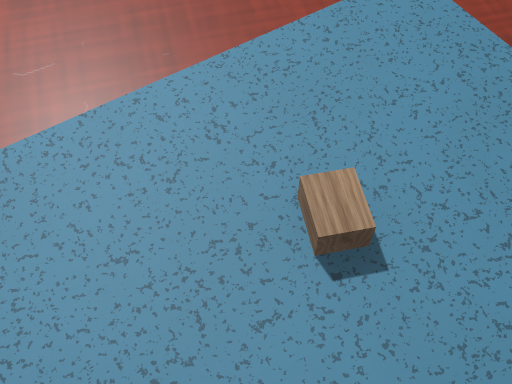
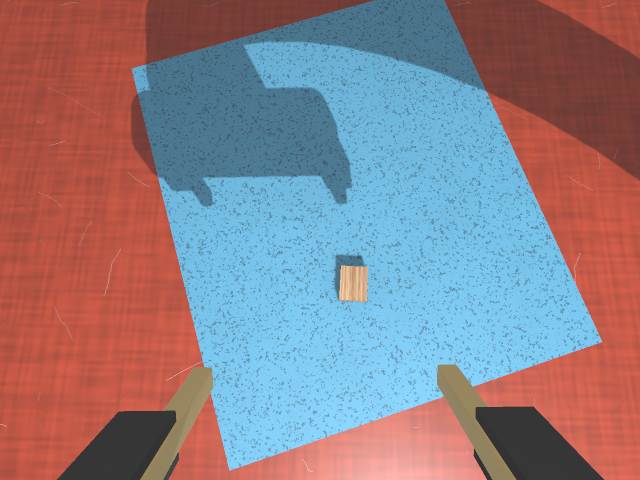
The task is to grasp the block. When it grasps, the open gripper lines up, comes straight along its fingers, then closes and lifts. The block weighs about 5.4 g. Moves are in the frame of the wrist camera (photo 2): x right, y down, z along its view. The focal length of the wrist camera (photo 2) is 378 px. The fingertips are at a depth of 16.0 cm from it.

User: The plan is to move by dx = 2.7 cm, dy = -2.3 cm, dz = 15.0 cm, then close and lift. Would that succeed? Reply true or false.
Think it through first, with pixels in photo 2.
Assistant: Open fingertips: (298, 282) and (413, 280)
Their height above the table: 1.0 cm
Way in: clear.
The fingers overlap it by 0.7 cm from their tips.
Width at the pads: 2.2 cm
Once gripped, the pads press on it head-on.
Weight: about 5.4 g
Center of mass: (353, 284)
The pads can hold that.
Answer: true

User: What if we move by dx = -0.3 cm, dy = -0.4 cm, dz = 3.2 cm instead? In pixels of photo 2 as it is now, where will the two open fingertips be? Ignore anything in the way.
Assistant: (225, 346) and (410, 344)

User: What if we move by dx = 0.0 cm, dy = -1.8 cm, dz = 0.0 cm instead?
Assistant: (213, 335) and (436, 332)

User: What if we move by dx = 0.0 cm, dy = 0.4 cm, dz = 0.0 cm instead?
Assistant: (213, 385) and (436, 383)

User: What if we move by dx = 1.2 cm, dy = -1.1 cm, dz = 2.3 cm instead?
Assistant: (252, 336) and (446, 333)

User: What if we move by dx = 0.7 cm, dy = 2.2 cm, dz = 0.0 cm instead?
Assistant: (229, 429) and (452, 427)

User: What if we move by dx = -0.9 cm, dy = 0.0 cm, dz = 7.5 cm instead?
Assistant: (233, 332) and (385, 330)

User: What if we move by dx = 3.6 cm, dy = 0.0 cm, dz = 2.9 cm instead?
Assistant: (301, 356) and (489, 353)
